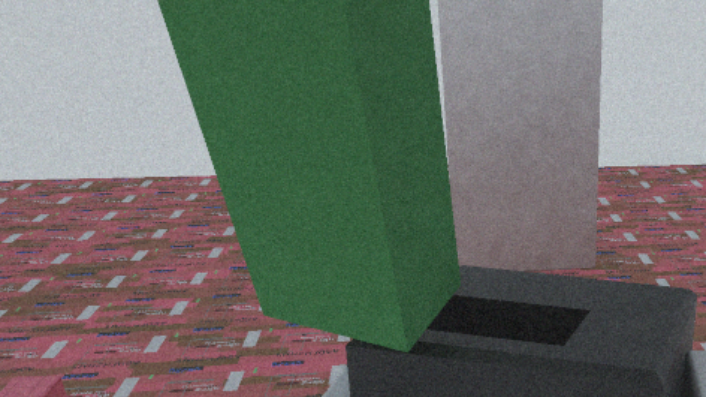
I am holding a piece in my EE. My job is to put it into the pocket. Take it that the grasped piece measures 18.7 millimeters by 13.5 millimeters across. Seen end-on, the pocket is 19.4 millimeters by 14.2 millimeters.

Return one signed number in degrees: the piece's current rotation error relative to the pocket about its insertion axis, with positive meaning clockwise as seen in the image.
5
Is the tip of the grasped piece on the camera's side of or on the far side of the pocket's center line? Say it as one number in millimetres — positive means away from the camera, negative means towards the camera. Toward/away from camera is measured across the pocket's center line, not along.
-2.6
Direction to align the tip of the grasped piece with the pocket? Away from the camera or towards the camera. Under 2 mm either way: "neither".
Away
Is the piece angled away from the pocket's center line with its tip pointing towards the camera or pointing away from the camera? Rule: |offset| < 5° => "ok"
Away
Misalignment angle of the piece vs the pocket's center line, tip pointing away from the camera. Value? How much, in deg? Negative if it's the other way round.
19
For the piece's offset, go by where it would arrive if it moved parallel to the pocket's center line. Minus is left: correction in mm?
16.8 mm
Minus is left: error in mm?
-16.8 mm
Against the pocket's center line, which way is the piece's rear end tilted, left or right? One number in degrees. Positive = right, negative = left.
-4
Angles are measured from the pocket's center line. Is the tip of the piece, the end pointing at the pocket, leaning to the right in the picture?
Yes
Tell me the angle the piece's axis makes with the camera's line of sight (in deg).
54°
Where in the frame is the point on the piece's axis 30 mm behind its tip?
[307, 39]
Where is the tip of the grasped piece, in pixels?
[364, 299]
